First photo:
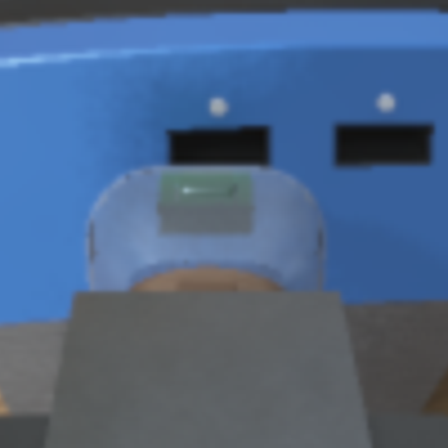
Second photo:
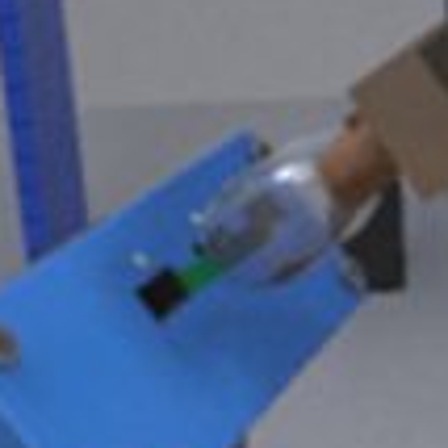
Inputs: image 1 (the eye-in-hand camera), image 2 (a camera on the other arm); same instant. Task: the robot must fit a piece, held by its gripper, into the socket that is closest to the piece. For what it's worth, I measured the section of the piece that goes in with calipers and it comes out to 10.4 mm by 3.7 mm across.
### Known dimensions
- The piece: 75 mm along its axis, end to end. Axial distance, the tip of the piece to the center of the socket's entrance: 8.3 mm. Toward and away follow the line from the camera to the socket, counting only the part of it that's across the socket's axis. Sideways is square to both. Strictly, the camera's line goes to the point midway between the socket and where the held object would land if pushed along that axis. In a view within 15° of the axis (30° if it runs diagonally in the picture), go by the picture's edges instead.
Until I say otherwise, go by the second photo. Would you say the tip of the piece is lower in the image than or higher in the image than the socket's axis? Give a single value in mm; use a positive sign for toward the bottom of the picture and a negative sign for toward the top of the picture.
+0.6
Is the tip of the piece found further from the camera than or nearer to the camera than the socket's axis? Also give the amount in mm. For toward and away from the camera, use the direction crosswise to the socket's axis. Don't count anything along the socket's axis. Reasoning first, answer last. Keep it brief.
The second photo: tip at (200, 272), socket at (164, 293)
The first photo: tip at (205, 180), socket at (219, 149)
Let g be the gap along the axis, d the offset away from the second photo's camera, and s the offset downward in the second photo
s ≈ 0.6 mm
In the second photo it looks 5.9 mm out along the axis: 0.85 g + 0.53 d = 5.9
In the first photo it looks -2.3 mm across the axis (right is positive): 0.98 d - 0.19 s = -2.3
Solving: g = 8.3 mm, d = -2.2 mm
Answer: nearer, 2.2 mm
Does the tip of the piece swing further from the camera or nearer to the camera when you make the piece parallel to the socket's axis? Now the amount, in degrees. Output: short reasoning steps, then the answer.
Tip at (200, 272)
30 mm back along its center line: (351, 169)
If it were straight, that would be at (354, 164)
The difference has a component of 5.3 px nearer to the camera
At about 2.97 px/mm, that's 5.3 / 2.97 = 1.8 mm
Its back end leans asin(1.8 / 30) = 3° that way, so its tip points further from the camera
Answer: nearer, 3°
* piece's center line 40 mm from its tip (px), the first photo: (206, 371)
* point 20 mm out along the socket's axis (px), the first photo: (232, 217)
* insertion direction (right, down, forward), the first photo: [-0.06, -0.64, 0.76]
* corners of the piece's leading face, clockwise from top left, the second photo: (177, 274), (208, 252), (222, 271), (191, 294)
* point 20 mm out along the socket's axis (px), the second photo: (261, 224)
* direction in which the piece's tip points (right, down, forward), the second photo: [-0.77, 0.44, 0.46]
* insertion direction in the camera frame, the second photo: [-0.78, 0.47, 0.41]
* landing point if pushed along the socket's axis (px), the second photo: (160, 301)
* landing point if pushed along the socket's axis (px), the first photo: (201, 154)
